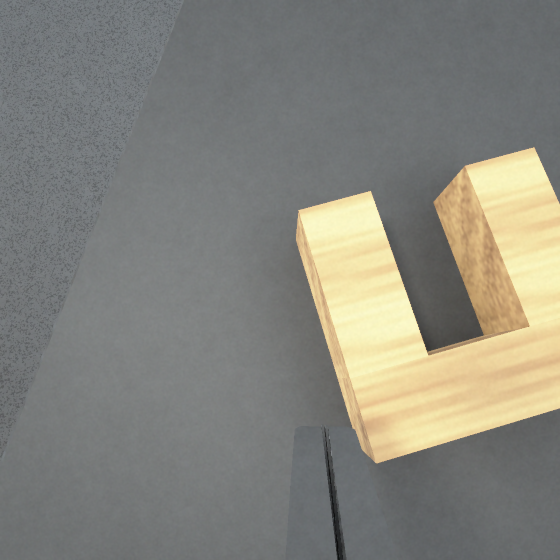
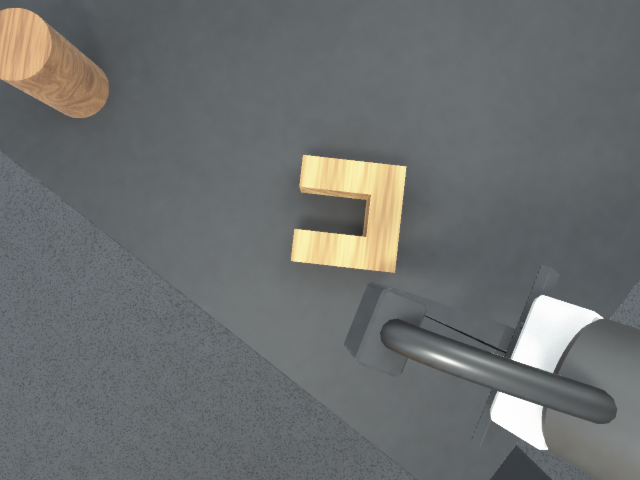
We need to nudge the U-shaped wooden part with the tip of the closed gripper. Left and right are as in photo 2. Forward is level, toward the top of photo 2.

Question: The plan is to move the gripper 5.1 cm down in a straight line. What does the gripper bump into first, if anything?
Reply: Nothing
